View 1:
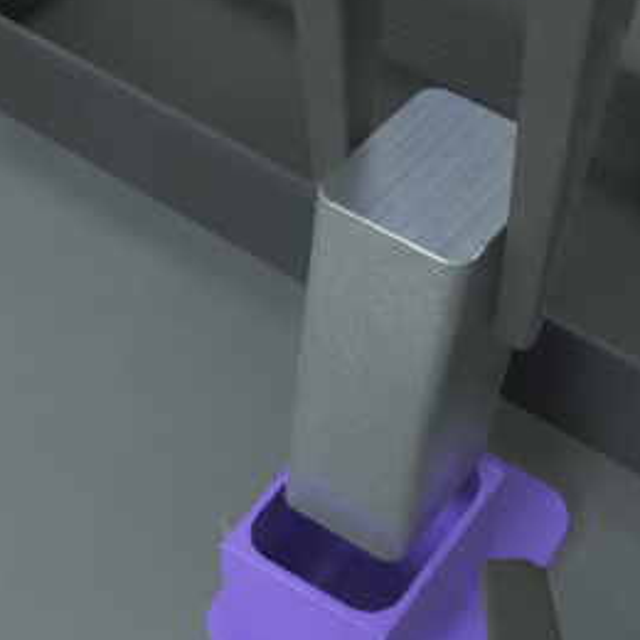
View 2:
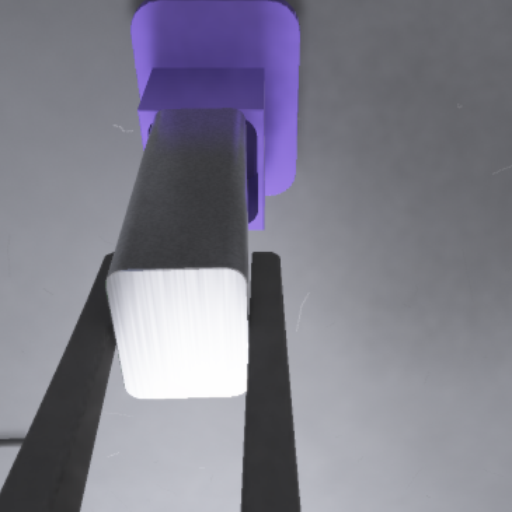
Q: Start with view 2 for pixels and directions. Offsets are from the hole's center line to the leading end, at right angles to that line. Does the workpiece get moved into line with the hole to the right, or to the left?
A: right
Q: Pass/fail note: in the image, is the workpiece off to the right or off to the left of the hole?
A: Off to the left
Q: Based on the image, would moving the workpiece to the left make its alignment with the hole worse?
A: Yes
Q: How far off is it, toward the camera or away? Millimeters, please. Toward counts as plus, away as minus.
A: +6.6 mm
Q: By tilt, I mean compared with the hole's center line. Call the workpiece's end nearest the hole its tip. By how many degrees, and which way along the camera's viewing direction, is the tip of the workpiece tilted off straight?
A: 4.9° away from the camera
